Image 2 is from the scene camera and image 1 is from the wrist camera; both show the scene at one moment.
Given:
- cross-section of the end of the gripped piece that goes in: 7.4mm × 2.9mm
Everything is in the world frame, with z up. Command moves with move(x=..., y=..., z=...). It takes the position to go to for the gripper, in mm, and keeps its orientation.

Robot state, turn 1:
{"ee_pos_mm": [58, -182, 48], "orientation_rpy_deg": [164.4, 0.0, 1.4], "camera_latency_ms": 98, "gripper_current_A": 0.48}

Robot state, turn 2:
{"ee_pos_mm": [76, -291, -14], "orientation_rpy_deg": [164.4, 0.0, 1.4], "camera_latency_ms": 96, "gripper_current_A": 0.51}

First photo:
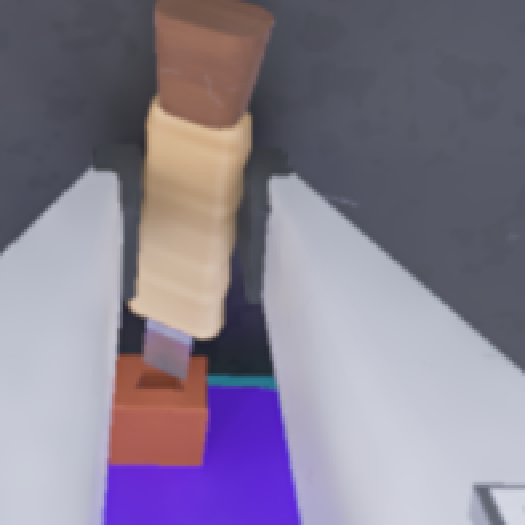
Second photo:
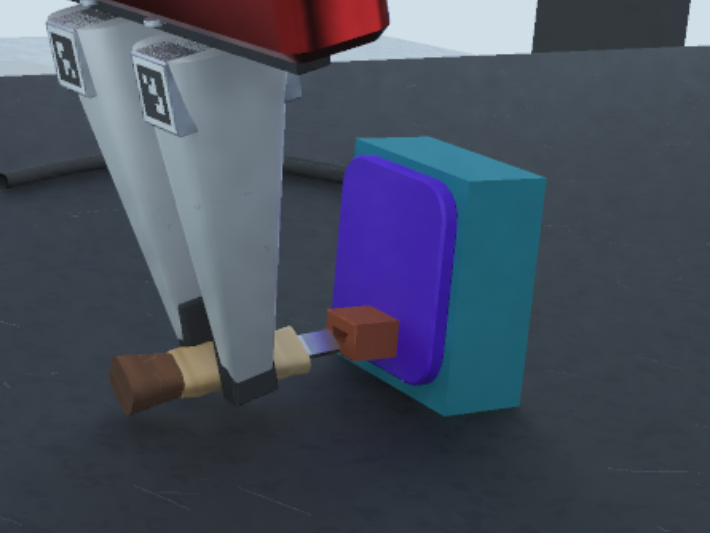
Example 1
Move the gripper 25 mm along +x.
move(x=101, y=-291, z=-14)
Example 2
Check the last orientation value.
[164.4, 0.0, 1.4]
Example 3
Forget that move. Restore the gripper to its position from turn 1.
move(x=58, y=-182, z=48)
